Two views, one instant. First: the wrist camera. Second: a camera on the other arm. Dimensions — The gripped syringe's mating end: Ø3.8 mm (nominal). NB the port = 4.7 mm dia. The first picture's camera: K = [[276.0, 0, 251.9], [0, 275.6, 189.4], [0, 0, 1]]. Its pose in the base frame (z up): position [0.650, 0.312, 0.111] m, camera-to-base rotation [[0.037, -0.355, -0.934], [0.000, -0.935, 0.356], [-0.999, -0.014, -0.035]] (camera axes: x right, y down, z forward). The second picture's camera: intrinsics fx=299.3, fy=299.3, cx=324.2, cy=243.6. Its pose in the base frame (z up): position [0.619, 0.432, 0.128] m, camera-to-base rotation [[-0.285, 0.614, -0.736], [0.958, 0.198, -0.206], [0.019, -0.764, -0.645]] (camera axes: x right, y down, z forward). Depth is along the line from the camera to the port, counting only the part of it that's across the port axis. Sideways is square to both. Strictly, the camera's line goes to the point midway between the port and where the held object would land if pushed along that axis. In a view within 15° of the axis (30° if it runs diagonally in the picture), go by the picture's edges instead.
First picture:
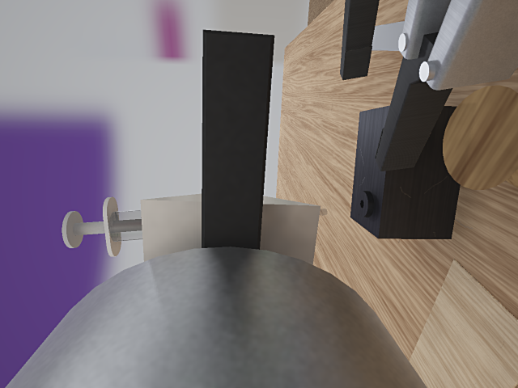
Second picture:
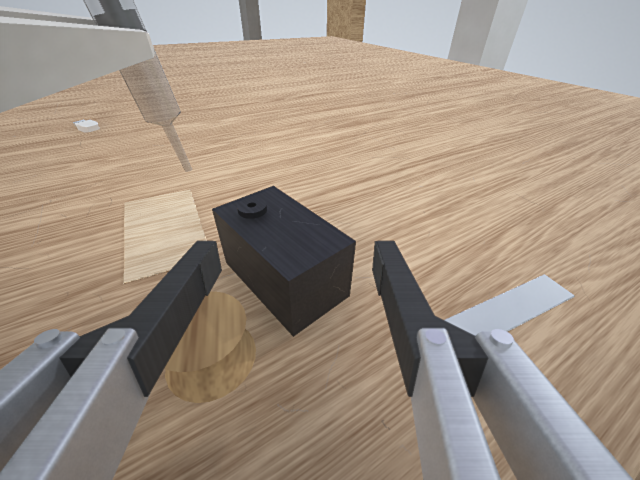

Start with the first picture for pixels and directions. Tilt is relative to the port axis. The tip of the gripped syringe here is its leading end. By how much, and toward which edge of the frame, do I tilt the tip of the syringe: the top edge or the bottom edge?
4° toward the bottom edge
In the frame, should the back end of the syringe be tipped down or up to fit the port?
up
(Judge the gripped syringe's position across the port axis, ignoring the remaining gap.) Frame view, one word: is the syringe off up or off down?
down
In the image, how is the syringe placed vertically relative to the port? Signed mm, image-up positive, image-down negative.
-4.2 mm
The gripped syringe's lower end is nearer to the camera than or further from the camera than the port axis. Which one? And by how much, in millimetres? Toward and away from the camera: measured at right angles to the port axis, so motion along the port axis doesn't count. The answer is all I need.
26.0 mm nearer
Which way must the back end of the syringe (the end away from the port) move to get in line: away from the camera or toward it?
Away from the camera
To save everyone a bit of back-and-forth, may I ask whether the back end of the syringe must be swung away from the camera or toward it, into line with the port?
Away
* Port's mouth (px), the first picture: (362, 203)
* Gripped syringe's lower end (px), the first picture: (326, 211)
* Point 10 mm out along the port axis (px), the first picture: (344, 203)
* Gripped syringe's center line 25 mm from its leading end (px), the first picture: (274, 215)
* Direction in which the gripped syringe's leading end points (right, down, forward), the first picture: [0.99, -0.05, 0.16]
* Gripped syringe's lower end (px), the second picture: (188, 170)
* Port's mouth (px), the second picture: (251, 204)
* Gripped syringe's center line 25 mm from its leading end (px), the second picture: (158, 106)
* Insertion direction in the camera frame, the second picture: [-0.02, 0.76, 0.65]
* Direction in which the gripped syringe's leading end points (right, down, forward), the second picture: [0.11, 0.72, 0.68]
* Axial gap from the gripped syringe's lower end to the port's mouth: 28.6 mm
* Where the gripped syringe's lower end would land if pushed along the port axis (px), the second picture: (205, 226)
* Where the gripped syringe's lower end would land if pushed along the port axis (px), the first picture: (385, 212)
